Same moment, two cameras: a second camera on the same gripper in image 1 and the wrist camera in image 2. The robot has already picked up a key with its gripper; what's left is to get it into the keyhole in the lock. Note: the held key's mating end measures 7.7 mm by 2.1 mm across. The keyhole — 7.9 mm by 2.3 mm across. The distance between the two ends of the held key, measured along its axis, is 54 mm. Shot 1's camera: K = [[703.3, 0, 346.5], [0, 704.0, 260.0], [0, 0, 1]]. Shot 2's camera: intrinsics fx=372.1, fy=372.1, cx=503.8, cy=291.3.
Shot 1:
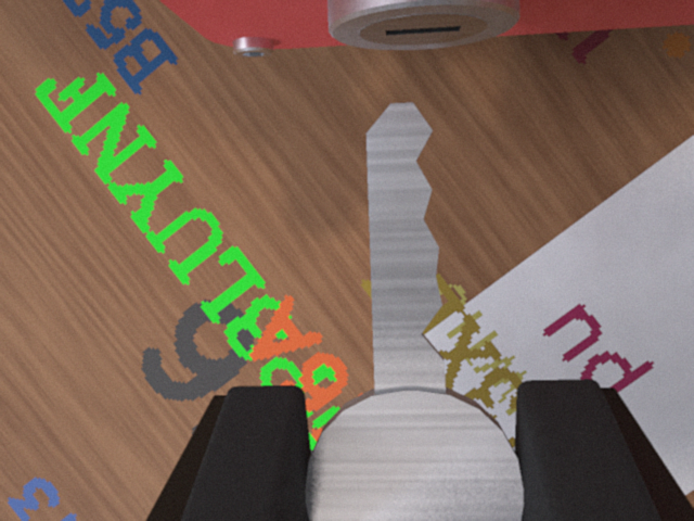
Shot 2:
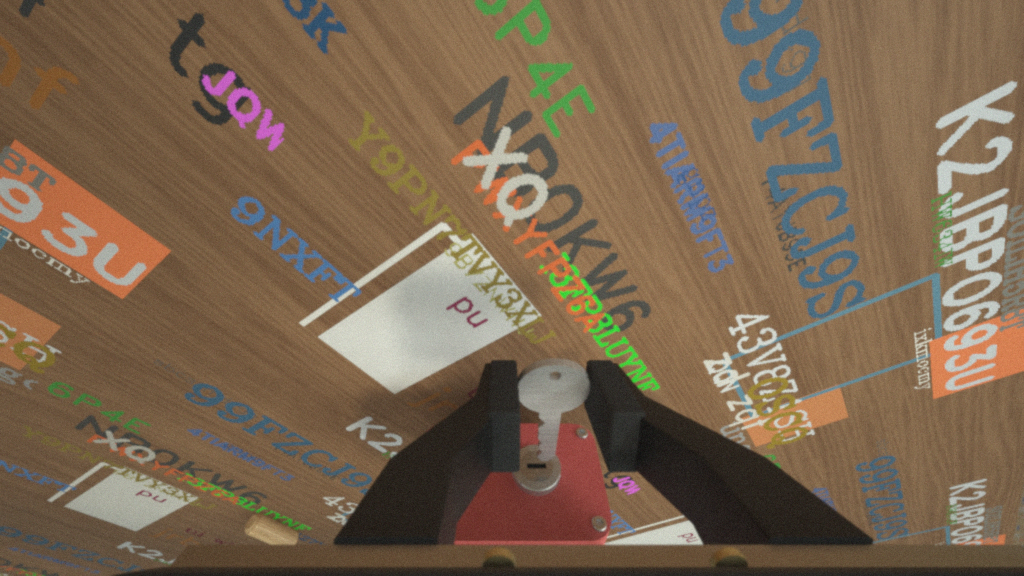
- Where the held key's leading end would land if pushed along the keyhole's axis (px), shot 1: (399, 28)

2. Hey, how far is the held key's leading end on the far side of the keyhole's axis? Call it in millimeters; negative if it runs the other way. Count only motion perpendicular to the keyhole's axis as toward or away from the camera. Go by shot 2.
-0.9

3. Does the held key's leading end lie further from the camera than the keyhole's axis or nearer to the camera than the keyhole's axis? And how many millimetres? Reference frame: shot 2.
0.9 mm nearer
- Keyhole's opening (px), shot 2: (536, 466)
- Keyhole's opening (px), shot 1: (422, 30)

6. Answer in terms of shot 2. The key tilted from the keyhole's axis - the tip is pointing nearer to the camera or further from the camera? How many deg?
0 degrees
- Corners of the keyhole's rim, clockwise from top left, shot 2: (526, 463), (545, 463), (546, 468), (527, 468)

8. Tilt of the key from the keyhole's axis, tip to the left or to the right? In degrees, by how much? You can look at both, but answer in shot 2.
0 degrees
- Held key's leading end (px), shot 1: (401, 104)
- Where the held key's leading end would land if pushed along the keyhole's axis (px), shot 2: (543, 469)
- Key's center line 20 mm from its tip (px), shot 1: (407, 290)
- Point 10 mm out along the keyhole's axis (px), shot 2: (537, 452)
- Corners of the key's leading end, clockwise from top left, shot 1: (390, 103), (412, 102), (412, 105), (391, 106)
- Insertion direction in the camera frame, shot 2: [0.00, 0.82, 0.58]
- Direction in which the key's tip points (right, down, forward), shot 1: [-0.04, -1.00, -0.09]
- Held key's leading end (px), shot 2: (544, 458)

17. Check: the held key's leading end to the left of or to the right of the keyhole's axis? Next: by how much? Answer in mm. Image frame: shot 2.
2.7 mm right
